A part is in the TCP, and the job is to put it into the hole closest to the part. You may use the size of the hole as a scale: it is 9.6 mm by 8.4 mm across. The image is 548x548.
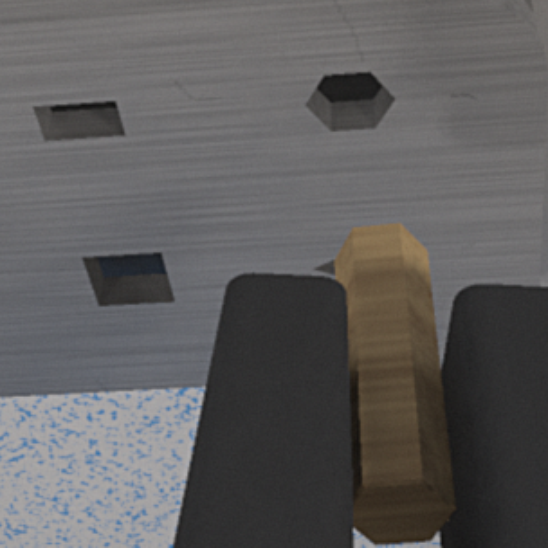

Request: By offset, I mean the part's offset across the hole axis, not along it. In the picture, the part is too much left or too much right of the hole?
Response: Too much right
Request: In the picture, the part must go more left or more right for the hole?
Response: More left
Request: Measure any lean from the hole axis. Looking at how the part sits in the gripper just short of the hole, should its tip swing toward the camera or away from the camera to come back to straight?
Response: Its tip should swing 6.8° toward the camera.
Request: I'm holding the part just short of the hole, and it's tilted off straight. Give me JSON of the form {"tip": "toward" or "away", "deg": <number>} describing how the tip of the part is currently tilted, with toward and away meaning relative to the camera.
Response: {"tip": "away", "deg": 6.8}
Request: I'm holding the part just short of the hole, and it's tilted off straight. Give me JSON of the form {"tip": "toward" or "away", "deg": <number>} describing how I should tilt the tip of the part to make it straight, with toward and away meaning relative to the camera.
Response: {"tip": "toward", "deg": 6.8}
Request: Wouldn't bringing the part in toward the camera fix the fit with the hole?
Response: No
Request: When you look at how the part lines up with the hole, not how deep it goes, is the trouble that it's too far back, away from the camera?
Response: No
